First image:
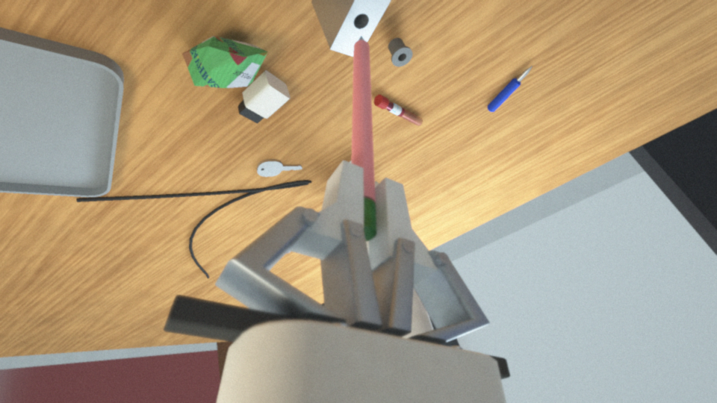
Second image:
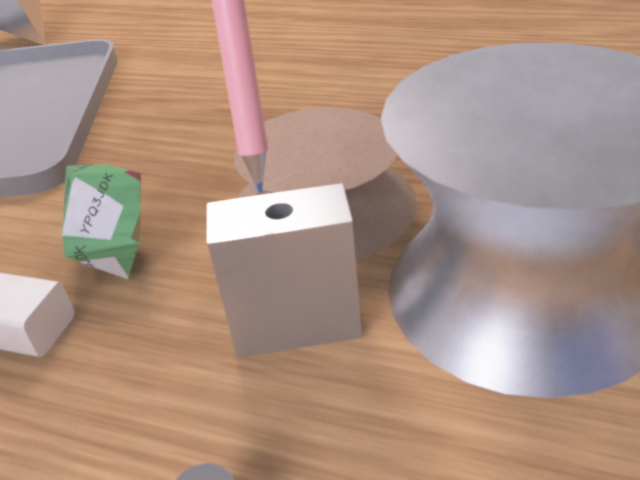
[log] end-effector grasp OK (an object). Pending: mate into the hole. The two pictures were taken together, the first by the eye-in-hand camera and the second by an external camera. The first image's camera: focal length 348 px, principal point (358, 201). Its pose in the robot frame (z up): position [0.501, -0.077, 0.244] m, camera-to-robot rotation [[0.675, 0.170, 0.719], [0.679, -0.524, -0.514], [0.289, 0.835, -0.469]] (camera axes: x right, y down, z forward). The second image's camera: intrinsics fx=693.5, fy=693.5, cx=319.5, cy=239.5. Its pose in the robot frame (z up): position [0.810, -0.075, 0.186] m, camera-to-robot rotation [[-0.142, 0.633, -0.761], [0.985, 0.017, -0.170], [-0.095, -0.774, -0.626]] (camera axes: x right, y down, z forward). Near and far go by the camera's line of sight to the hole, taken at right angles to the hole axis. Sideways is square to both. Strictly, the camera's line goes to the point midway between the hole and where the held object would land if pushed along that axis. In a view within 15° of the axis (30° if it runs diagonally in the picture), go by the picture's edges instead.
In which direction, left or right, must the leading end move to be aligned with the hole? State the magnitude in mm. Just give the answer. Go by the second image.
Right, 5 mm
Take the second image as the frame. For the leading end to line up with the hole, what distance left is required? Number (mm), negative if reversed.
-5
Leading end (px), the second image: (260, 192)
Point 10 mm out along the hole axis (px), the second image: (274, 185)
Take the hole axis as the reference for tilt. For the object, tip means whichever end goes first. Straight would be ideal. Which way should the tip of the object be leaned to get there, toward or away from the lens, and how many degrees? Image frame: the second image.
Away from the lens, 19°
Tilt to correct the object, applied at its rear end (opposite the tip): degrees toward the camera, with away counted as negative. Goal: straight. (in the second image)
19°
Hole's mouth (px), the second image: (279, 211)
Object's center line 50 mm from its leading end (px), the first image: (361, 83)
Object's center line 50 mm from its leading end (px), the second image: (232, 29)
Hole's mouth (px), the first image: (361, 21)
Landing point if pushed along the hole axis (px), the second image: (264, 213)
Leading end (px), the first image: (361, 36)
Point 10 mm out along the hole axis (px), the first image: (366, 31)
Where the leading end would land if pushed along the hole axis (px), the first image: (357, 28)
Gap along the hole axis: 8 mm
